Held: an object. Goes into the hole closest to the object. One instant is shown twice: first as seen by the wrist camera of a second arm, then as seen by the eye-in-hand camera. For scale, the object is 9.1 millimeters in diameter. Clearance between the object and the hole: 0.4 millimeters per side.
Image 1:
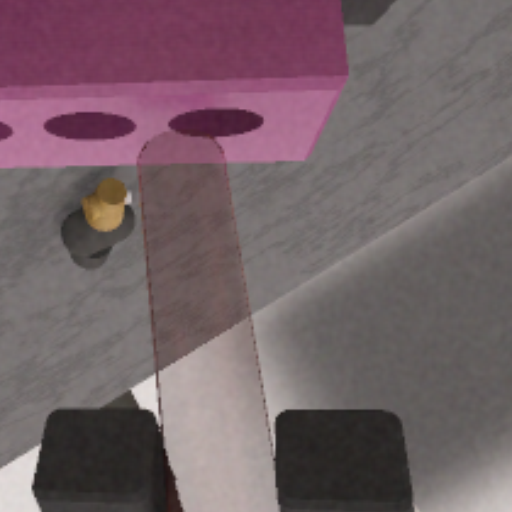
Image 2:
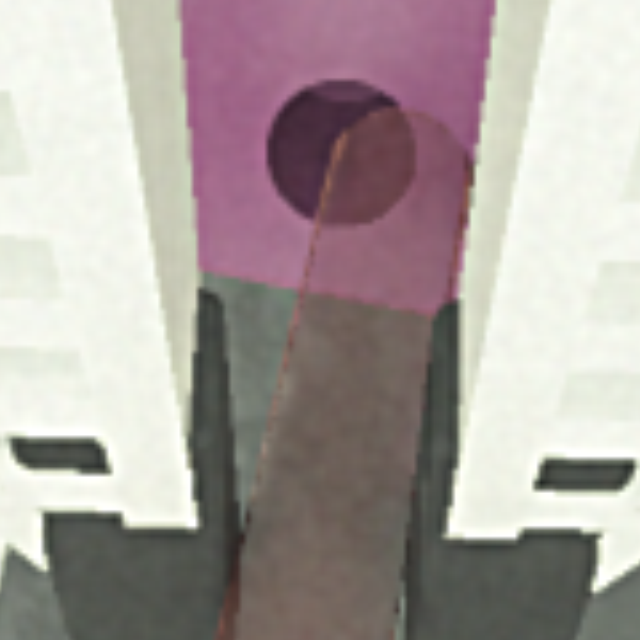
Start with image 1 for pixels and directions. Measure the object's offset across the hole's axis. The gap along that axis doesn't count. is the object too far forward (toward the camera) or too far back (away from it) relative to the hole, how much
too far back, 1.1 mm

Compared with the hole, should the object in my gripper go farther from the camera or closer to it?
It should go closer to the camera.

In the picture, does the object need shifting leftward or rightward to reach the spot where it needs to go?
It needs shifting rightward.

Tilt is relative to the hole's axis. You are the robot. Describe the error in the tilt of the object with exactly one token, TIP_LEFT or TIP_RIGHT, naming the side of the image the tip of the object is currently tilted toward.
TIP_LEFT

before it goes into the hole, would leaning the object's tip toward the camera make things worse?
no
